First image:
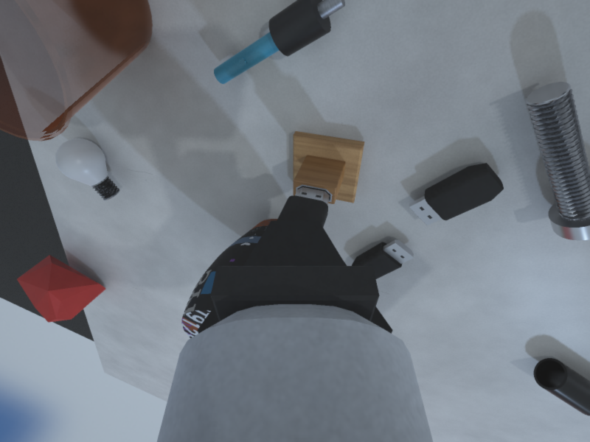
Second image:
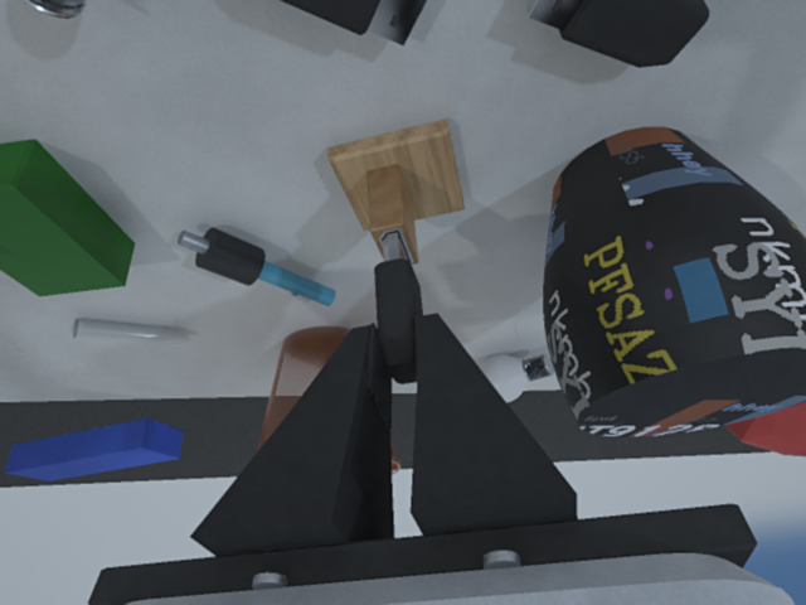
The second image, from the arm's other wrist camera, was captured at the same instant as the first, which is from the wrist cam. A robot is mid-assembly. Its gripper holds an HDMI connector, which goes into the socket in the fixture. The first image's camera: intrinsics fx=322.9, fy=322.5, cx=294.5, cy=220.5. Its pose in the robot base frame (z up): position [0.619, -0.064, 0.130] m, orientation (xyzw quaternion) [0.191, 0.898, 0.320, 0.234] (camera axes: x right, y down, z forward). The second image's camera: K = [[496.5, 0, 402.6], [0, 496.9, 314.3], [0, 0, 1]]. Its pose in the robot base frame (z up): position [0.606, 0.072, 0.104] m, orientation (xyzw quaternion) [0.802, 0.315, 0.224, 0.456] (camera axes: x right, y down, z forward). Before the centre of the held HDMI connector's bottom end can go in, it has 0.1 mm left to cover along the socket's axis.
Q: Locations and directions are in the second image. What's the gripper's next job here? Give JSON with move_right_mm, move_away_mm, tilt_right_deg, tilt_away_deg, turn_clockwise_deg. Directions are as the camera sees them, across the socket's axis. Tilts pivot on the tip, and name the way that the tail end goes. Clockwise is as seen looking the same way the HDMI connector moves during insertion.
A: {"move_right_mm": 0.0, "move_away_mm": 0.0, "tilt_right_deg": 0, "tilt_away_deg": 0, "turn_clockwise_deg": 0}
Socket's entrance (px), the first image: (313, 192)
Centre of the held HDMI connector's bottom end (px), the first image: (313, 192)
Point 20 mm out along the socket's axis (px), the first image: (300, 224)
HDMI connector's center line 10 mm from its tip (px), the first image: (307, 207)
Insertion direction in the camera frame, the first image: [0.30, -0.66, 0.69]
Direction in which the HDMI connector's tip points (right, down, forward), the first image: [0.30, -0.66, 0.69]
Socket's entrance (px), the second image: (395, 248)
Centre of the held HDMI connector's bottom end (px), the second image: (395, 248)
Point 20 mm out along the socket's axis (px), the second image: (401, 313)
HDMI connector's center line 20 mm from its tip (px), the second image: (401, 314)
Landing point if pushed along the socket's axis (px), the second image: (395, 248)
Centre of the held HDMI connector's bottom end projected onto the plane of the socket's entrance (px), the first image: (313, 192)
